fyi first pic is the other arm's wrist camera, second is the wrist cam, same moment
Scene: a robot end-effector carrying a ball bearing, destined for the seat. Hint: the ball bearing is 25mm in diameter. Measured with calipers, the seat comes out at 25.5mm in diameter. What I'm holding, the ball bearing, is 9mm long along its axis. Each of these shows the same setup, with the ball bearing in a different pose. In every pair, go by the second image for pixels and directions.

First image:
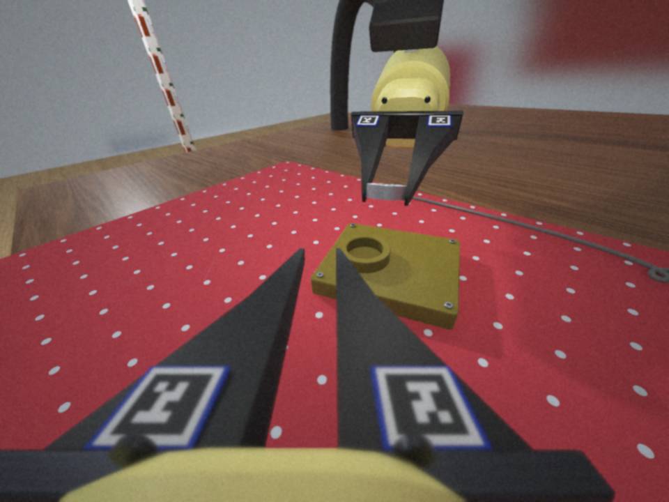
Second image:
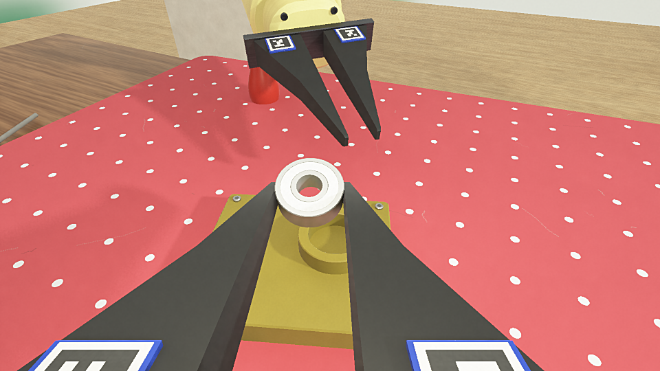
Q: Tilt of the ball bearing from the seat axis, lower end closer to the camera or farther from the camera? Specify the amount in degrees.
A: Farther, 19.8°

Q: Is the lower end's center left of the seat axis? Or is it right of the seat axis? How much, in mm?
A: Left, 10.2 mm
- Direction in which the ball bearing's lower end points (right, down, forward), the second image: [0.00, 0.53, 0.85]

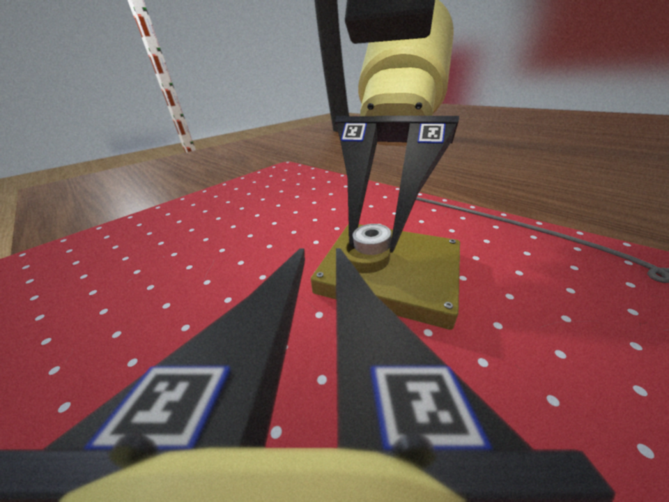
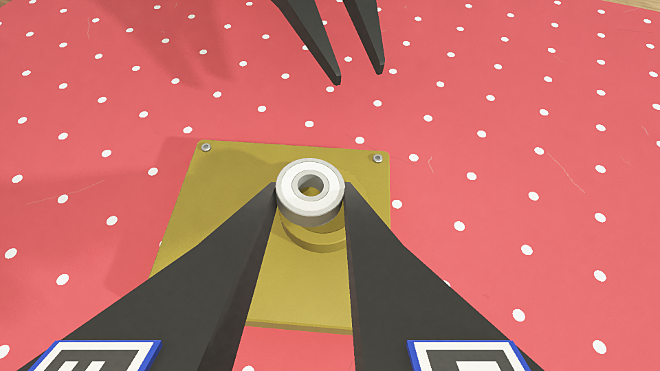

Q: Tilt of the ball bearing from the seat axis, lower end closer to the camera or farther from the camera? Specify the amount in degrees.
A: Closer, 0.7°

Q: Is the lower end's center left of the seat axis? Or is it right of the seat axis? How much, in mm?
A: Left, 5.1 mm
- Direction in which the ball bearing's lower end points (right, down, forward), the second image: [-0.09, 0.54, 0.84]

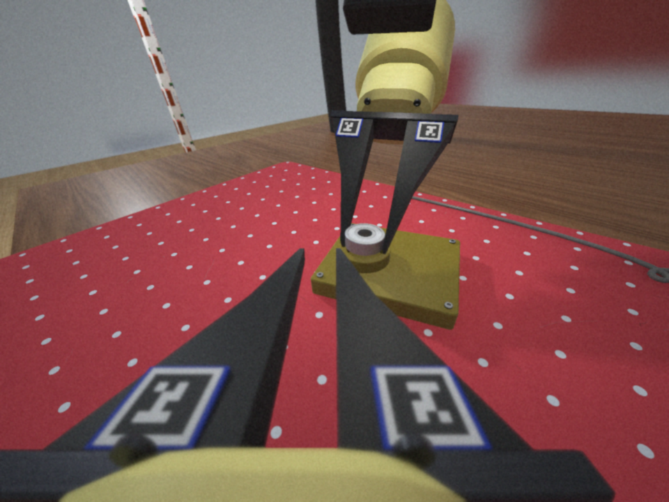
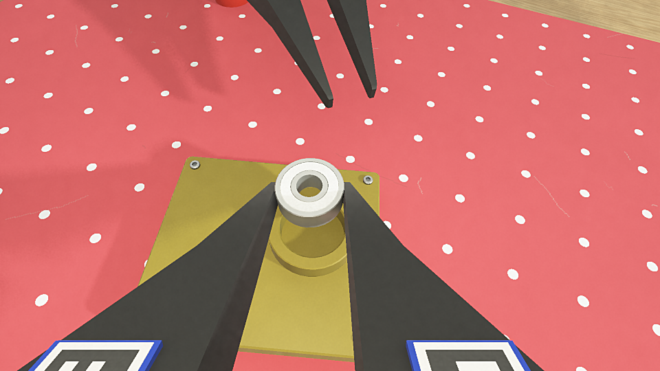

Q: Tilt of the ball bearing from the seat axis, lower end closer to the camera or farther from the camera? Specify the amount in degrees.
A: Farther, 0.6°

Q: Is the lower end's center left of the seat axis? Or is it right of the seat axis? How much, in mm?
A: Left, 0.7 mm
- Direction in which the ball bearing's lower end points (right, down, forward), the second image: [0.00, 0.53, 0.85]

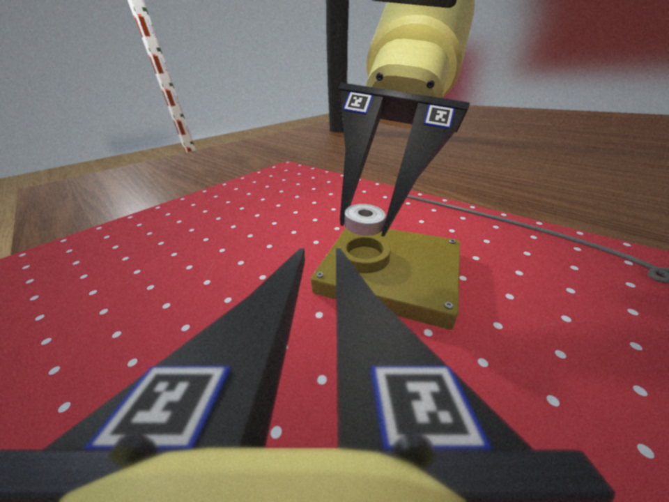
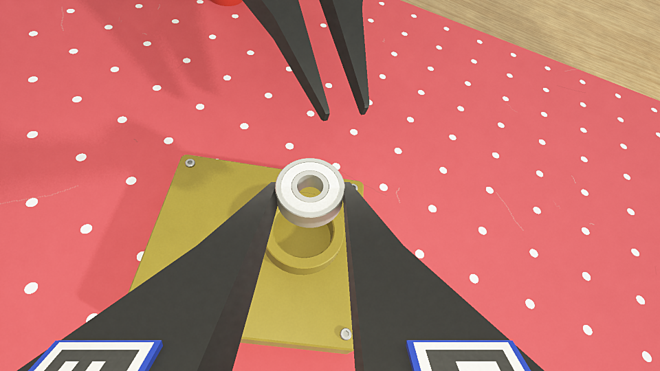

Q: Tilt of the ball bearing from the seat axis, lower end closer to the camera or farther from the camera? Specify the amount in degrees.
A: Farther, 1.2°
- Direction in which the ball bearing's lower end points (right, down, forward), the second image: [-0.06, 0.52, 0.85]
